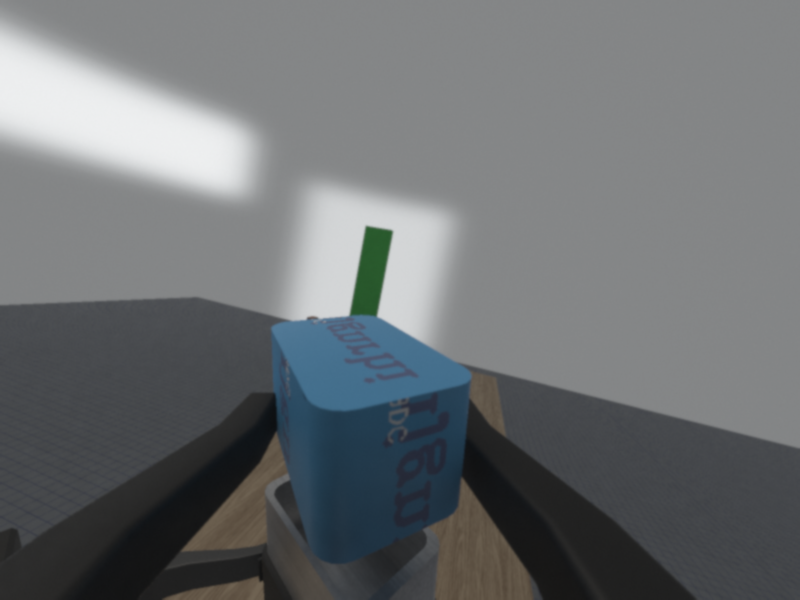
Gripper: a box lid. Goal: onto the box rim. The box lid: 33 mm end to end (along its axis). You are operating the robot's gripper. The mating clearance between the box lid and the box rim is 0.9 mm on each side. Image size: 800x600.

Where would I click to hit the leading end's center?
(354, 453)
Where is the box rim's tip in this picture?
(345, 512)
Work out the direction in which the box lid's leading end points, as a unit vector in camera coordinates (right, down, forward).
[-0.05, 0.98, 0.21]
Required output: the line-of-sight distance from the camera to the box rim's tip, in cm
12.5 cm
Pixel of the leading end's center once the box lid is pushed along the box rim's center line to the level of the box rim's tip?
(352, 520)
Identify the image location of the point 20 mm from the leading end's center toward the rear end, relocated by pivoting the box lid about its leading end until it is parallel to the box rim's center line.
(355, 391)
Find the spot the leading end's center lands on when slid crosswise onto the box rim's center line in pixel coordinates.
(346, 447)
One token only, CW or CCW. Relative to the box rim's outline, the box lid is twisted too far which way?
CW
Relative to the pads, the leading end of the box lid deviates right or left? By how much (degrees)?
0 degrees
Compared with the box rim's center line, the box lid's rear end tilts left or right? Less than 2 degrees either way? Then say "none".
none
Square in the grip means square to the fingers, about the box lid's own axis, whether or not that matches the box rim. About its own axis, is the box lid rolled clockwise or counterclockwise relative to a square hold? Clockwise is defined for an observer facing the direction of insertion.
Counterclockwise
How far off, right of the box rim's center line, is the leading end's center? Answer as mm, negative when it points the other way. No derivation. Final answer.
2
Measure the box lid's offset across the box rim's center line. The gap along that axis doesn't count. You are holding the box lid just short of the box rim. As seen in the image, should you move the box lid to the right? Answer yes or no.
No
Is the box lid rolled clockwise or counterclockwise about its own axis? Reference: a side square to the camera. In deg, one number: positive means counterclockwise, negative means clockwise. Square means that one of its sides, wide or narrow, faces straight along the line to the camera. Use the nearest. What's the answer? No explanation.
22
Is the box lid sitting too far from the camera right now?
No
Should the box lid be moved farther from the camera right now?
Yes
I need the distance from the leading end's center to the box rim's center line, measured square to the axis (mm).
4
